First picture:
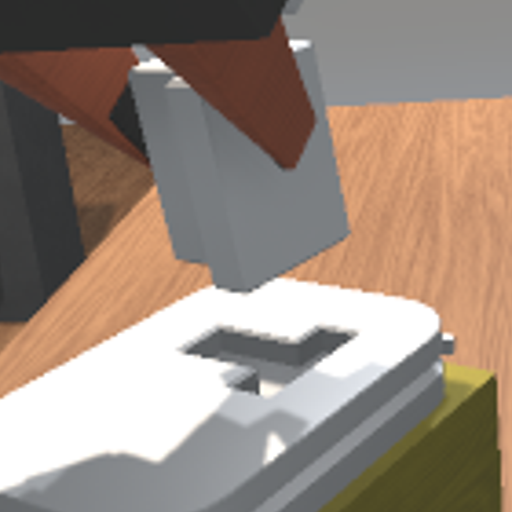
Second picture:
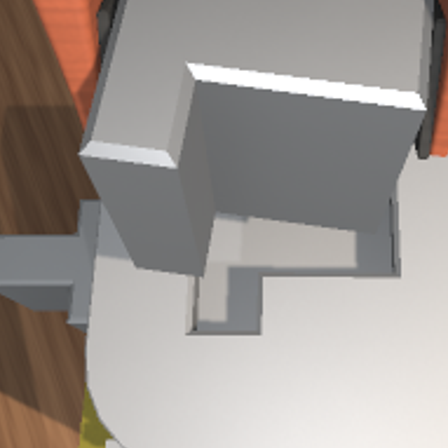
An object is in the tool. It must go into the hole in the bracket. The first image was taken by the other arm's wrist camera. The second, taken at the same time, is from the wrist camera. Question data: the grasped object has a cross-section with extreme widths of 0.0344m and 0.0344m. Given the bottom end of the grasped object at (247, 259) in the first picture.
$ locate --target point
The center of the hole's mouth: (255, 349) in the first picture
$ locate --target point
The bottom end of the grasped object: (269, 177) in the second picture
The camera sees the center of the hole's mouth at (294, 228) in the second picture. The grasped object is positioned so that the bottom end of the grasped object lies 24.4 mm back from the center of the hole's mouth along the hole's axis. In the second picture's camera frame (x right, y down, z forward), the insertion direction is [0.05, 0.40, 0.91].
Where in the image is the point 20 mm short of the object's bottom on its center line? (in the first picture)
(228, 176)

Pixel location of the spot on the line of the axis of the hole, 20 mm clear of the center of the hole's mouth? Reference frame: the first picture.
(245, 272)

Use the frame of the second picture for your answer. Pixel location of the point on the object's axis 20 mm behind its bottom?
(270, 125)

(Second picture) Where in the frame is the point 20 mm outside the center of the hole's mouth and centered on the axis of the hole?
(289, 197)

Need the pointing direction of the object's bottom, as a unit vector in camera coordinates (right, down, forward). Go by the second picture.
[-0.03, 0.45, 0.89]

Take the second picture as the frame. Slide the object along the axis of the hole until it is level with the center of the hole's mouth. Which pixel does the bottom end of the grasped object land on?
(278, 217)

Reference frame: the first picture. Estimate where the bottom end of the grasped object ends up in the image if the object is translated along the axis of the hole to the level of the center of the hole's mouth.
(260, 354)

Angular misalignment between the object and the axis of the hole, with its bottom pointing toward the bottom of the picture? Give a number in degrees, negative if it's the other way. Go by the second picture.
+3

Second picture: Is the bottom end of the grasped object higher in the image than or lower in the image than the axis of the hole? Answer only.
higher

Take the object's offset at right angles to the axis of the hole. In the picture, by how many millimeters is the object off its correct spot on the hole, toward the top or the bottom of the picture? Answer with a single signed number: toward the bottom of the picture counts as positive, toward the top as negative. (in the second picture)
-2 mm

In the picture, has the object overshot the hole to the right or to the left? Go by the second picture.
It has overshot to the left.

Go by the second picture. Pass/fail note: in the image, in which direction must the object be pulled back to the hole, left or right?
Right

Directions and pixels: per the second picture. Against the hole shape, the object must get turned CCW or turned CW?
CCW

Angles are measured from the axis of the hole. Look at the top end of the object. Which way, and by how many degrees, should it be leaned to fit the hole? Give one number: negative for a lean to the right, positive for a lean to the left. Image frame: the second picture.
+4°

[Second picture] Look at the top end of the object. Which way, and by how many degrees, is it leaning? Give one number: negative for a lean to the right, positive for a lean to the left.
-4°

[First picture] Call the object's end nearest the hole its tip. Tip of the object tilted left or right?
Right
